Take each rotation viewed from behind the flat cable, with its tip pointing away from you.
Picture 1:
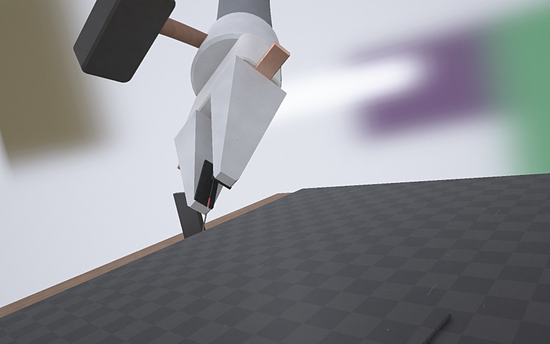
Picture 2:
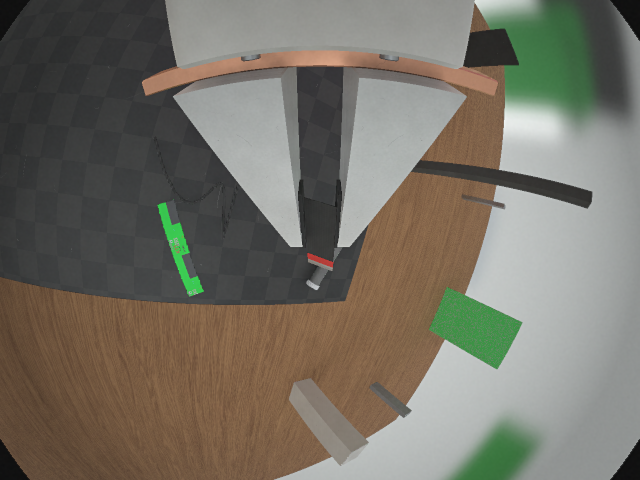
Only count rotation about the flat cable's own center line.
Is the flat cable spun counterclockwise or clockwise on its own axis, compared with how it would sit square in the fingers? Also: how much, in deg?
clockwise, 24 degrees

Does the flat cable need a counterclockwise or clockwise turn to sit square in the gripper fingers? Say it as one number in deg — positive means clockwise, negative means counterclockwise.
-24

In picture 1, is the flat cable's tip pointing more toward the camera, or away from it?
toward
